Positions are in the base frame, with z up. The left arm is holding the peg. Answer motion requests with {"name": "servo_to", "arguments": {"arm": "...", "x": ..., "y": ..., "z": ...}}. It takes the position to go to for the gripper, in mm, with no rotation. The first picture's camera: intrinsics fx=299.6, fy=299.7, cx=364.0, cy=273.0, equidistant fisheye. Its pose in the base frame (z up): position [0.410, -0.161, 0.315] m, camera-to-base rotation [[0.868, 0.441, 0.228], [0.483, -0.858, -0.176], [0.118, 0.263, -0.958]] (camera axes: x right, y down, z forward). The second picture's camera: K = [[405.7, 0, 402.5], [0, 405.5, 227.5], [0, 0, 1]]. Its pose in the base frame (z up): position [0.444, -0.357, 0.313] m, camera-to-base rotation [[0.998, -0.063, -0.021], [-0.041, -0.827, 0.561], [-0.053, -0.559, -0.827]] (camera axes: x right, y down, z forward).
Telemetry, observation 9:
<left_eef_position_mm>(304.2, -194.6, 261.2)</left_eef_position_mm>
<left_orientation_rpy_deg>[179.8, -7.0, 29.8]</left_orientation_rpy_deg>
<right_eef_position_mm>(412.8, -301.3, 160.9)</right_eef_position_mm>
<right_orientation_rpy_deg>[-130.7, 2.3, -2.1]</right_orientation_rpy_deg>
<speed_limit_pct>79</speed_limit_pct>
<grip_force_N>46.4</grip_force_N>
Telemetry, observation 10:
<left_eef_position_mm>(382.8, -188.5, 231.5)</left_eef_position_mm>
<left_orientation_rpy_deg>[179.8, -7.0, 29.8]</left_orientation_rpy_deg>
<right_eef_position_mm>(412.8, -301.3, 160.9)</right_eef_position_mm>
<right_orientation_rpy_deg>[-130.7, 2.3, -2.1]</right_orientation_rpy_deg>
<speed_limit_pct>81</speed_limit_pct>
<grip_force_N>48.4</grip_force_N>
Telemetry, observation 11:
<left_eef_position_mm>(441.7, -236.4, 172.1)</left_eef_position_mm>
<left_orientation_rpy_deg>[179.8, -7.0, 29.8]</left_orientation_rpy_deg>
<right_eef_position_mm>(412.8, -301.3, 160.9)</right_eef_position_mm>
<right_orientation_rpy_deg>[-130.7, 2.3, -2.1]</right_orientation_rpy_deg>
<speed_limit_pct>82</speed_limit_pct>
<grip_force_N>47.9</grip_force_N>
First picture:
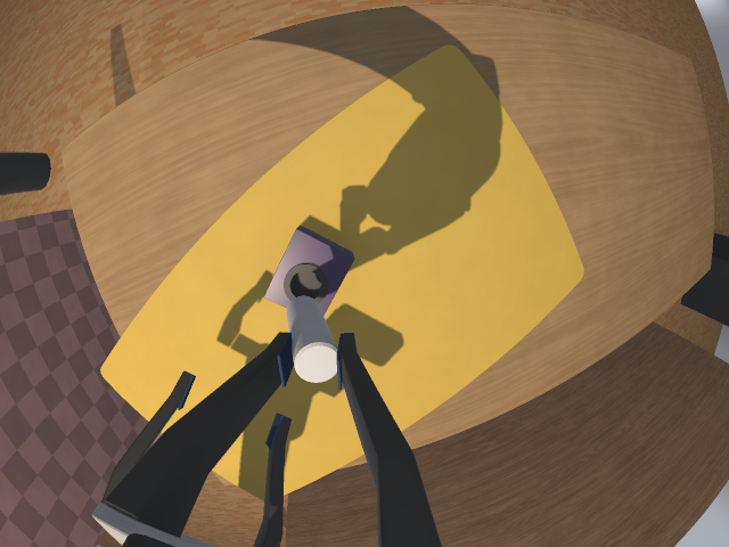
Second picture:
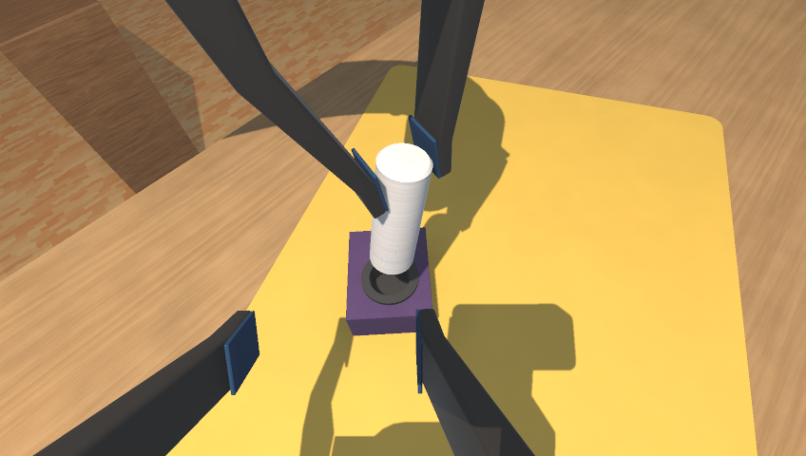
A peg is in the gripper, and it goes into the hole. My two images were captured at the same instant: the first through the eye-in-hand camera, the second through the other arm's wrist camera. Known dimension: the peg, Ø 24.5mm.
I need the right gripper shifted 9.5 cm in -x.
{"name": "servo_to", "arguments": {"arm": "right", "x": 317.8, "y": -301.3, "z": 160.9}}
